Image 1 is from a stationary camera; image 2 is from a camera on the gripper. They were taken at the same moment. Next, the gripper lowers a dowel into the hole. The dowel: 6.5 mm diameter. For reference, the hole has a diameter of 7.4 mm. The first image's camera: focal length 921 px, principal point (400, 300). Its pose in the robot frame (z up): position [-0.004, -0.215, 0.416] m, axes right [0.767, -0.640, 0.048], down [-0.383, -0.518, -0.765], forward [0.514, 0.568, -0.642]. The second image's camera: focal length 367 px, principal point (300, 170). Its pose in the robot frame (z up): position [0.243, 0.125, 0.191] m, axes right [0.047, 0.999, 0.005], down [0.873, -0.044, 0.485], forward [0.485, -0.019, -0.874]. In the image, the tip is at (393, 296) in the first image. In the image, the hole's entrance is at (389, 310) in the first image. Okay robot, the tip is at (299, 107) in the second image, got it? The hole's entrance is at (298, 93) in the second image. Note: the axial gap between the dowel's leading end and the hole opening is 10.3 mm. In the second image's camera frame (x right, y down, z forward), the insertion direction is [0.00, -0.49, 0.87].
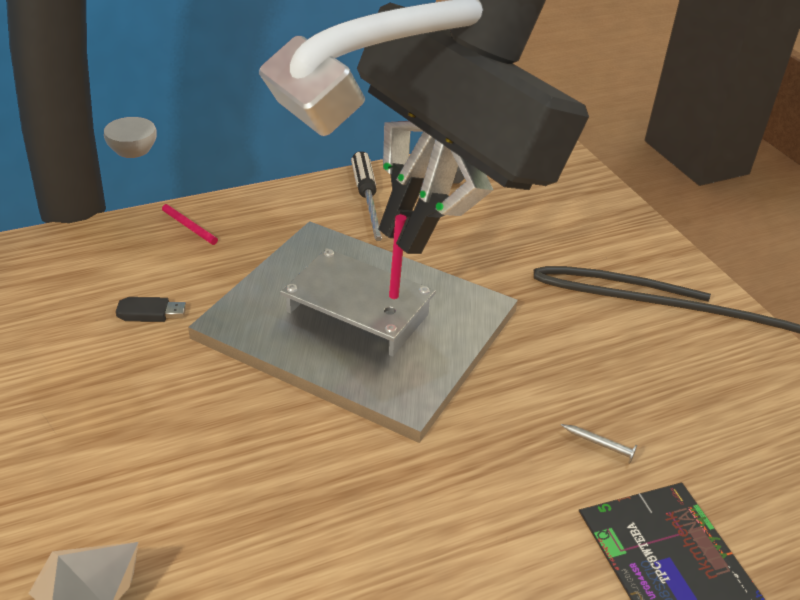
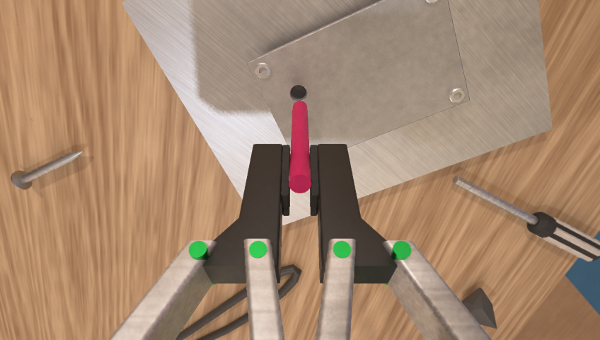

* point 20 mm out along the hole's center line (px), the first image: (391, 286)
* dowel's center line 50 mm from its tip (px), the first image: (399, 231)
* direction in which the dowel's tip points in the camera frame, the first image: [-0.07, 0.77, 0.63]
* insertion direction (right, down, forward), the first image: [-0.05, 0.77, 0.64]
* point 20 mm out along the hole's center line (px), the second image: (298, 108)
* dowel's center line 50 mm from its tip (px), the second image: (299, 166)
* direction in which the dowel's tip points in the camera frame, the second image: [0.00, -0.51, 0.86]
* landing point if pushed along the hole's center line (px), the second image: (299, 100)
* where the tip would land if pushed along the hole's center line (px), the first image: (393, 308)

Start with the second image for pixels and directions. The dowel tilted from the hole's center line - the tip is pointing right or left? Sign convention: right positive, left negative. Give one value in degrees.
0

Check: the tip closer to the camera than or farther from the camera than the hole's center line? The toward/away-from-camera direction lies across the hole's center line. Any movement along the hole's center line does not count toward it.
farther

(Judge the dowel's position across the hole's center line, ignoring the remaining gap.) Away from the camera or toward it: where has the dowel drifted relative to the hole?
Away from it

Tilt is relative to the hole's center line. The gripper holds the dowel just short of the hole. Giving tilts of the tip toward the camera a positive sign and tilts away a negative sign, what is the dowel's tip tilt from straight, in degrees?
+2°
